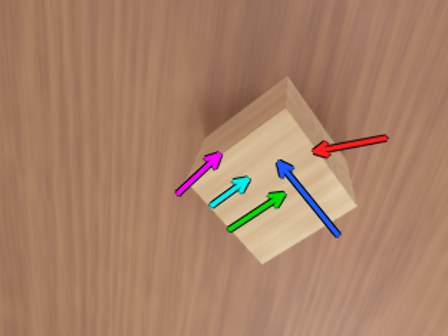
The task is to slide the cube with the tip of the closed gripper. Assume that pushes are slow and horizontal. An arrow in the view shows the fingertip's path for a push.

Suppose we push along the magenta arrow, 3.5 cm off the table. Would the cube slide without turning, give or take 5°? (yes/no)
no
